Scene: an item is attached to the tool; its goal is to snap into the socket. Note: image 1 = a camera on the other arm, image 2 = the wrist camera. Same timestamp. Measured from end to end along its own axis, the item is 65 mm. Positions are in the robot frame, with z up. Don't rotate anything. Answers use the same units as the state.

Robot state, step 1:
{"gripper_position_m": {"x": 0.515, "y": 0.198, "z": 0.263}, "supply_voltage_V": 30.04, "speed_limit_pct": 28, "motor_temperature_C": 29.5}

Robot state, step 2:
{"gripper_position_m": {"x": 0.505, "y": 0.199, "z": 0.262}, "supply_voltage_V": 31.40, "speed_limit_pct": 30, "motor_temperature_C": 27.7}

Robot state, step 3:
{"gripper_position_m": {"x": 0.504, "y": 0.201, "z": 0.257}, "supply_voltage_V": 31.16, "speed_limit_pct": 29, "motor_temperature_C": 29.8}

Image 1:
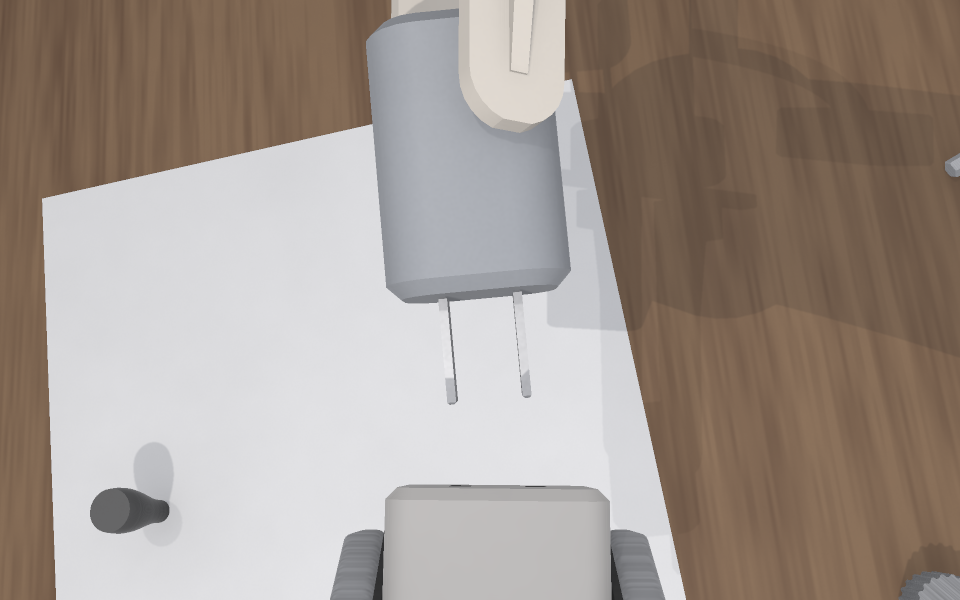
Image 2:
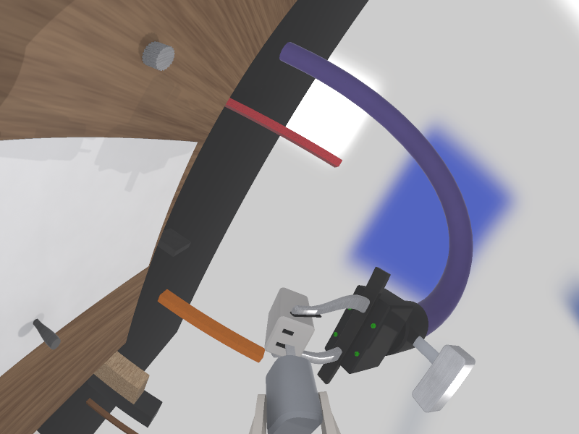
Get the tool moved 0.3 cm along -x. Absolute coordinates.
{"x": 0.501, "y": 0.201, "z": 0.257}
